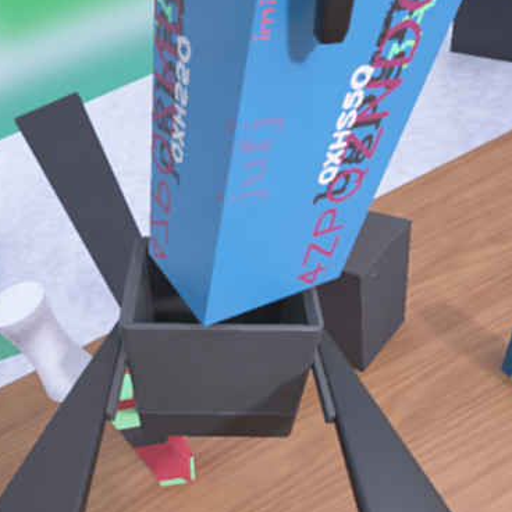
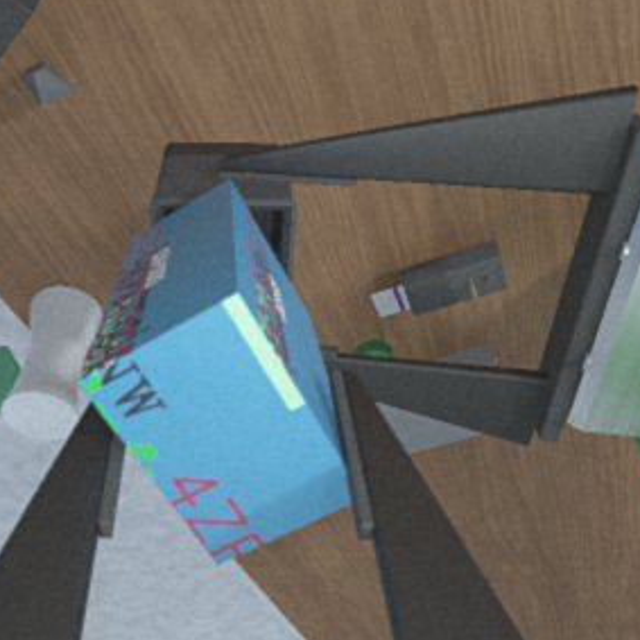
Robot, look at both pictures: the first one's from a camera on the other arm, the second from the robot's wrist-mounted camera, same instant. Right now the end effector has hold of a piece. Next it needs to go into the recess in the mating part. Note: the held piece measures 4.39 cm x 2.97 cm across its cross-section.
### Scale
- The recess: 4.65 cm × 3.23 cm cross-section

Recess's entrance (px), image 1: (220, 277)
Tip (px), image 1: (244, 265)
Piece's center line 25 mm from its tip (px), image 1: (263, 184)
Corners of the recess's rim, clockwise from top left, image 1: (144, 242), (295, 243), (310, 320), (131, 318)
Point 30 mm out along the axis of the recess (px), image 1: (223, 181)
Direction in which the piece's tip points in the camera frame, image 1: [-0.11, 0.67, 0.74]
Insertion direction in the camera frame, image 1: [-0.01, 0.67, 0.74]
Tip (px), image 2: (223, 277)
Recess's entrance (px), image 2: (222, 291)
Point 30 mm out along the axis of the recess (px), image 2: (223, 344)
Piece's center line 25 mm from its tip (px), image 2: (224, 310)
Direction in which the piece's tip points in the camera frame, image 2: [0.00, -0.45, 0.89]
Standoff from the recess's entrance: 4.7 mm
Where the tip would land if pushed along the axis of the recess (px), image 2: (223, 270)
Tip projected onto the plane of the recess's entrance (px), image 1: (243, 278)
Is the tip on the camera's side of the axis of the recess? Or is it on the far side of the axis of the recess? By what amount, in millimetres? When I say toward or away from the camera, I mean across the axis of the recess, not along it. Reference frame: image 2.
6.6 mm to the camera's side
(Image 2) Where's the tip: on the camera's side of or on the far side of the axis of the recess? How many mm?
6.6 mm to the camera's side
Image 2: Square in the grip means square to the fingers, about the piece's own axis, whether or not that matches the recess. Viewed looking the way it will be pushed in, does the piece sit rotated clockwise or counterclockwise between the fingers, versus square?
counterclockwise
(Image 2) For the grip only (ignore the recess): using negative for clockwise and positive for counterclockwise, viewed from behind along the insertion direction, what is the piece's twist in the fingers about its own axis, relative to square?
31°
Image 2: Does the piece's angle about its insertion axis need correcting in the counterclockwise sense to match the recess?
No.
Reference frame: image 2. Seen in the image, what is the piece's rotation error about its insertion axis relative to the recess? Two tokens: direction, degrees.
anticlockwise 31
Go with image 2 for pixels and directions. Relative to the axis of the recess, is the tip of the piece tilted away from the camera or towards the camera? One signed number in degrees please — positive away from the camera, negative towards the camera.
6
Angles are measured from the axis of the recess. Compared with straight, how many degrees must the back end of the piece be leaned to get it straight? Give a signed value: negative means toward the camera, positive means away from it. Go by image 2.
+6°
